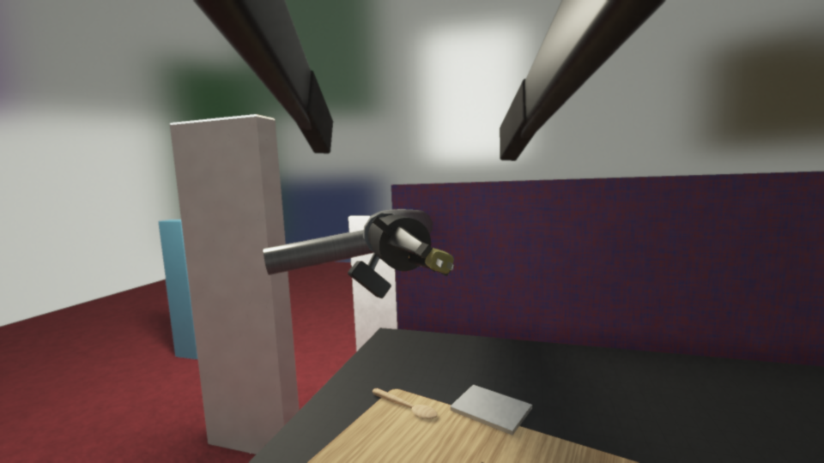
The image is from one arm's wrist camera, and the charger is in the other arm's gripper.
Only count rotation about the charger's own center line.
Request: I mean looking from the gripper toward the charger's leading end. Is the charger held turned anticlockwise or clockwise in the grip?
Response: clockwise
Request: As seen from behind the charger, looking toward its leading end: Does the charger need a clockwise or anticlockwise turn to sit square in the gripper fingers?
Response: anticlockwise
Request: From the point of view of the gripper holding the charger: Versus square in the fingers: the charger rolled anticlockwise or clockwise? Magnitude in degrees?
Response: 21 degrees clockwise
